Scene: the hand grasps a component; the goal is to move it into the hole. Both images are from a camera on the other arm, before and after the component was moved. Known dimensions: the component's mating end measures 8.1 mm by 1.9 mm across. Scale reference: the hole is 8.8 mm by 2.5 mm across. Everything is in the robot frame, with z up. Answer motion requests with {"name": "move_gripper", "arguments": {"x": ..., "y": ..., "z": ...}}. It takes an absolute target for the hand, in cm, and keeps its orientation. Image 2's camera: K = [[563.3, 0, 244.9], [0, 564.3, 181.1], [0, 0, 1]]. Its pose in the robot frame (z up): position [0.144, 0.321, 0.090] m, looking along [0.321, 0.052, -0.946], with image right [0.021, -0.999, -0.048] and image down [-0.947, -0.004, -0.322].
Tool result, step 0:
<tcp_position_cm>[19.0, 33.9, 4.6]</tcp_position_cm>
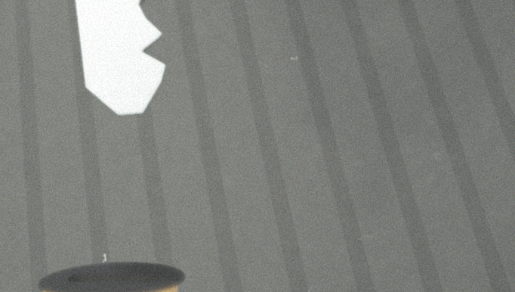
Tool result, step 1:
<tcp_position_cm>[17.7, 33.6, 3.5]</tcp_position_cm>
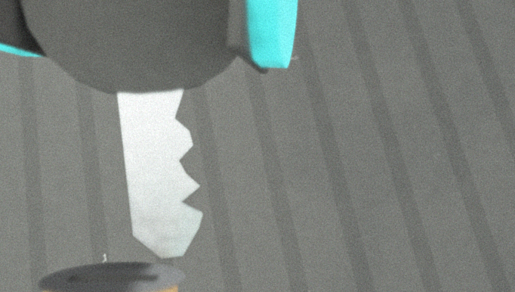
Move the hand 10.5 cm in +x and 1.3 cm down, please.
{"name": "move_gripper", "arguments": {"x": 28.2, "y": 33.6, "z": 2.2}}
